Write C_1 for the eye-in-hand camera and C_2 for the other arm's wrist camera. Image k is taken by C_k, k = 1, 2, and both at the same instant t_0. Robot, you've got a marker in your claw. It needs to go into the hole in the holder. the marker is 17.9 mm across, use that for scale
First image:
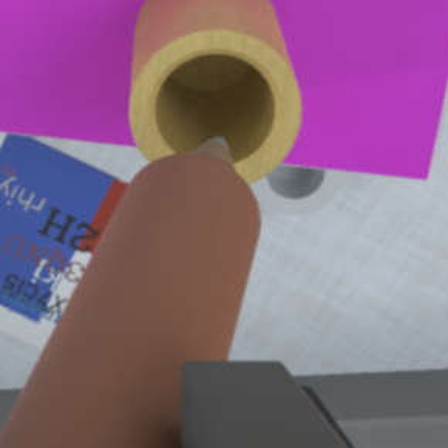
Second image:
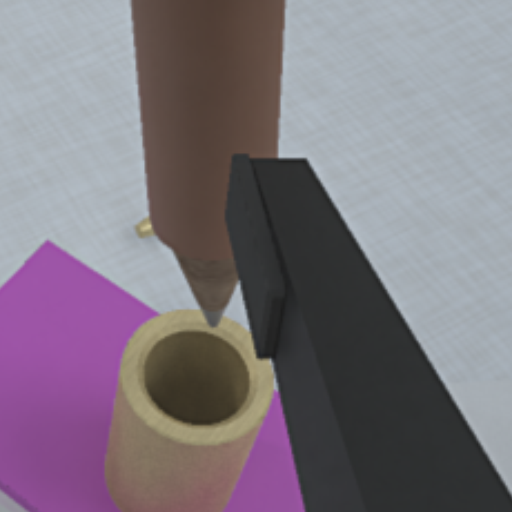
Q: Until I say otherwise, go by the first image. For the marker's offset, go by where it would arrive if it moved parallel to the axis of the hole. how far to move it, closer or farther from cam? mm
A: farther, 1.0 mm
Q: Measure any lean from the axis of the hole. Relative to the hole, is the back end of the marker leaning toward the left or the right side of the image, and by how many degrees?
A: Toward the left side, 10 degrees
